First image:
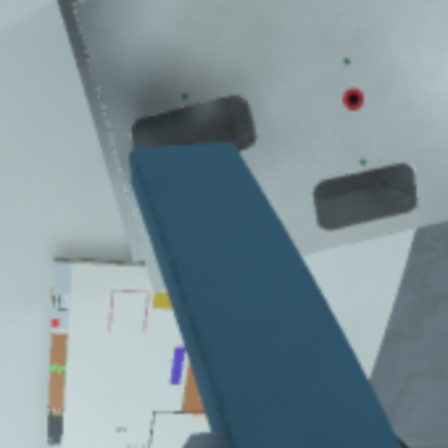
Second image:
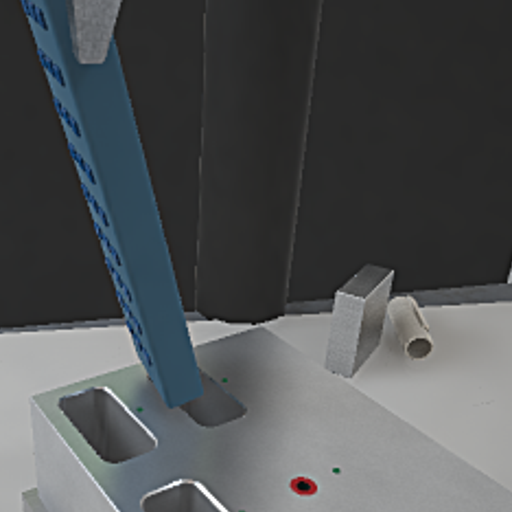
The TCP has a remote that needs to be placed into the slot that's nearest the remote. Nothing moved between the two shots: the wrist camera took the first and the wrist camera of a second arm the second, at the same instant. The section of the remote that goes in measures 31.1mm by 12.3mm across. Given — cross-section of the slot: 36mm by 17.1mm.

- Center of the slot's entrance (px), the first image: (194, 134)
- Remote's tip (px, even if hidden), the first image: (181, 161)
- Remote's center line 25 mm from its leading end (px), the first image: (203, 207)
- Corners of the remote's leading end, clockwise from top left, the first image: (132, 150), (230, 143), (228, 173), (132, 180)
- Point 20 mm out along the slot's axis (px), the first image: (206, 148)
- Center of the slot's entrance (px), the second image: (195, 391)
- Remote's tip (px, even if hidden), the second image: (169, 374)
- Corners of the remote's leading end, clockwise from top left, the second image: (140, 355), (167, 343), (202, 395), (171, 409)
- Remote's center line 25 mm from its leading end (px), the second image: (152, 314)
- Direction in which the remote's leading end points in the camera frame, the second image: [0.23, 0.76, 0.61]
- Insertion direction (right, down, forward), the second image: [-0.01, 0.87, 0.49]
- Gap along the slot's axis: 5 mm
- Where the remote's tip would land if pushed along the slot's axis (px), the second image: (169, 387)
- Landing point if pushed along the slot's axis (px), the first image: (179, 158)

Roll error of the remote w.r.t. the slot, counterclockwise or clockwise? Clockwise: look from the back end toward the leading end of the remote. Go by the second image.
Clockwise

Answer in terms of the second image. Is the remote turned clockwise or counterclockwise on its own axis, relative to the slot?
Clockwise

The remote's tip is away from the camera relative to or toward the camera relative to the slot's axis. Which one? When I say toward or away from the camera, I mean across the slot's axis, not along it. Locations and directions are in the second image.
Away

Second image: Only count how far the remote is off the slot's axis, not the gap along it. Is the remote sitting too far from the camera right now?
Yes

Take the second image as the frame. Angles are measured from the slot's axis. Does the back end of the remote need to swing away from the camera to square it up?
Yes

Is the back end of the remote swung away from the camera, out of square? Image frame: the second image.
No

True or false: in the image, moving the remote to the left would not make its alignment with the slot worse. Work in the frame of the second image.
False

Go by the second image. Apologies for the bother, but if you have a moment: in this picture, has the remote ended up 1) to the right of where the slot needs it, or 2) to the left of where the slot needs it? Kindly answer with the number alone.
2

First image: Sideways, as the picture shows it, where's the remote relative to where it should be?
Too far left
